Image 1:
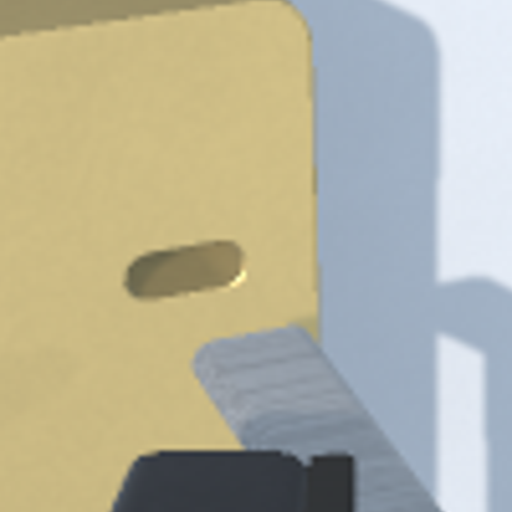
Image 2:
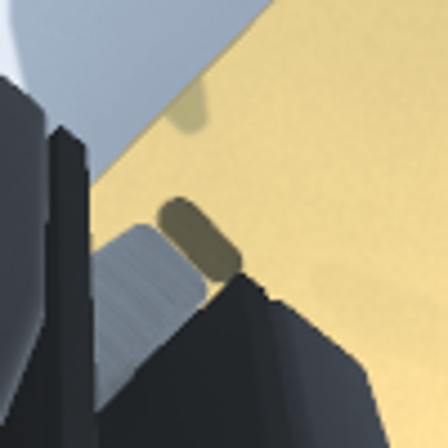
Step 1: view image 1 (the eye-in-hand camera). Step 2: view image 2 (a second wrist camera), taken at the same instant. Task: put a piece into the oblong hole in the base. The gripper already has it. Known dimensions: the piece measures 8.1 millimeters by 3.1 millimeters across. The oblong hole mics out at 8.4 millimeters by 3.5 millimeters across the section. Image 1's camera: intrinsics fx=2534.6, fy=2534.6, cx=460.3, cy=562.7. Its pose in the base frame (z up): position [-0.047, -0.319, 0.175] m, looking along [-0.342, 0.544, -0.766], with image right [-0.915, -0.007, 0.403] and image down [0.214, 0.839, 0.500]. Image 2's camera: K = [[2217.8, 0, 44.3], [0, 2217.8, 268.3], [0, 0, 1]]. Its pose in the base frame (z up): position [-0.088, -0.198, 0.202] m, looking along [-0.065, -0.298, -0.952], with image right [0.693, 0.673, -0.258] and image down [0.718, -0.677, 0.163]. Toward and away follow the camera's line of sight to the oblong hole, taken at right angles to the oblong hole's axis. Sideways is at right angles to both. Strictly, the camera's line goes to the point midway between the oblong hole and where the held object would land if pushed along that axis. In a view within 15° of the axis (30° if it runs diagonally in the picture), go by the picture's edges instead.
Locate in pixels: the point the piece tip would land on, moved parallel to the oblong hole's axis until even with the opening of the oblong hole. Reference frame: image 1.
(187, 269)
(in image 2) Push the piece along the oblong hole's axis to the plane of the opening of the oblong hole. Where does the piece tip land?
(197, 241)
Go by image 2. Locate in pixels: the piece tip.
(166, 265)
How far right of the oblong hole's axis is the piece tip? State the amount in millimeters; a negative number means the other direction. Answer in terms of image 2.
-0.1
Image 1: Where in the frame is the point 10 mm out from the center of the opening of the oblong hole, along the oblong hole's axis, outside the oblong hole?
(235, 335)
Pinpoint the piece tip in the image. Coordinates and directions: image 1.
(249, 350)
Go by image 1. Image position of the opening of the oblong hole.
(186, 271)
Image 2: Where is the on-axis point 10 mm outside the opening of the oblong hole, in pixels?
(174, 260)
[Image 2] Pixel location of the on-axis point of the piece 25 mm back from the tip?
(99, 321)
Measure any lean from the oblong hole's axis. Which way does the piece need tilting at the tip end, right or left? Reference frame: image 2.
Right
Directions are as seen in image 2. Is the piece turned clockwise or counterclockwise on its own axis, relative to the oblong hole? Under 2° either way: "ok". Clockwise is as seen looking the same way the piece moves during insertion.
ok
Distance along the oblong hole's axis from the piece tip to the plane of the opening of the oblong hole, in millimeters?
12.5 mm
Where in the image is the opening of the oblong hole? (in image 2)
(199, 240)
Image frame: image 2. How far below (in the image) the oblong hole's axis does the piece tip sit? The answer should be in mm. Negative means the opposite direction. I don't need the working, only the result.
0.0
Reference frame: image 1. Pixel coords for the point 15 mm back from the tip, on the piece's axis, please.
(332, 467)
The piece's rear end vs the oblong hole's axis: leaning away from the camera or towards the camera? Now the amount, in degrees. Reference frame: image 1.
away, 1°
